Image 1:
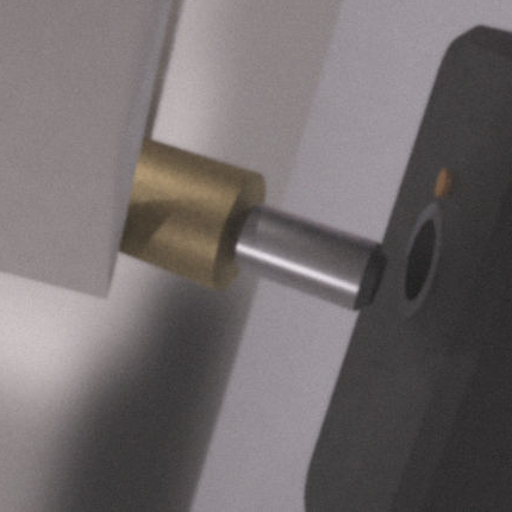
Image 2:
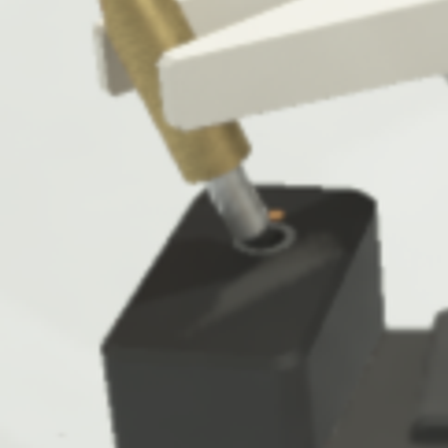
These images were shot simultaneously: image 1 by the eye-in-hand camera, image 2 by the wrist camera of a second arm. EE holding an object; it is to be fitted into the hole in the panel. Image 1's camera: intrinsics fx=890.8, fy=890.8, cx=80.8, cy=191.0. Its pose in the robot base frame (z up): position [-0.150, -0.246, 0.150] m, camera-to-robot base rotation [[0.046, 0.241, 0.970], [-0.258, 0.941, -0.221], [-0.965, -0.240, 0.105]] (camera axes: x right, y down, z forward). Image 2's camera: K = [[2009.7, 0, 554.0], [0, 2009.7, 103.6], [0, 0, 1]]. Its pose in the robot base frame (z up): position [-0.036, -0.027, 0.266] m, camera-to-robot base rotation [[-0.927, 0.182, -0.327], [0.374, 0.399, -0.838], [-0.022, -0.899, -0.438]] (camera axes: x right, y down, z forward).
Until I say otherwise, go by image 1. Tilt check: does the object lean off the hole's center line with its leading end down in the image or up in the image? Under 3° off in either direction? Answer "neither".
Down

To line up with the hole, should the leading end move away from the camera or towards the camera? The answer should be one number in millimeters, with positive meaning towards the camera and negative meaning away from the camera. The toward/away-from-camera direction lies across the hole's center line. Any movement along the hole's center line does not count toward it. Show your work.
Image 1: leading end at (378, 280), hole at (420, 260)
Image 2: leading end at (253, 232), hole at (263, 238)
Let g be the gap along the axis, d the offset away from image 1's camera, and s the offset downward in image 1
s ≈ 2.2 mm
In image 1 it looks 2.4 mm out along the axis: 0.97 g + 0.26 d = 2.4
In image 2 it looks -1.2 mm across the axis (right is positive): -1.0 d - 0.02 s = -1.2
Solving: g = 2.2 mm, d = 1.2 mm
So: 1.2

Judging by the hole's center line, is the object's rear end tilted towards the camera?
No

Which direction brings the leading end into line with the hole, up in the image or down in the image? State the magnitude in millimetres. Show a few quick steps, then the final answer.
Leading end at (378, 280), hole at (420, 260)
Gap along the axis ≈ 2.2 mm
Pushed straight in, it lands at (408, 288)
Its miss has a component of 30.4 px down in the image
Scale that way ≈ 13.73 px/mm
Offset = 30.4 / 13.73 = 2.2 mm
So: 2.2 mm up
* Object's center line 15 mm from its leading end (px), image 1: (195, 216)
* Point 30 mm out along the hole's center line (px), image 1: (21, 161)
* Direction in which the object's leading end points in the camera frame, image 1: [0.85, 0.30, -0.44]
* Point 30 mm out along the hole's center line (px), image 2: (244, 35)
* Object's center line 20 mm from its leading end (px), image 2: (187, 105)
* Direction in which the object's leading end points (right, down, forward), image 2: [0.37, 0.85, 0.37]
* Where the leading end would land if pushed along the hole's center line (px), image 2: (255, 247)

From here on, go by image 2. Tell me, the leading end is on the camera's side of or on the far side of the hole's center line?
Camera's side

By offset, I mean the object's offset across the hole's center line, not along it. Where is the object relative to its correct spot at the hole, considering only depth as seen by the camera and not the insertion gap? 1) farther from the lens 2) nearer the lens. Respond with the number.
2
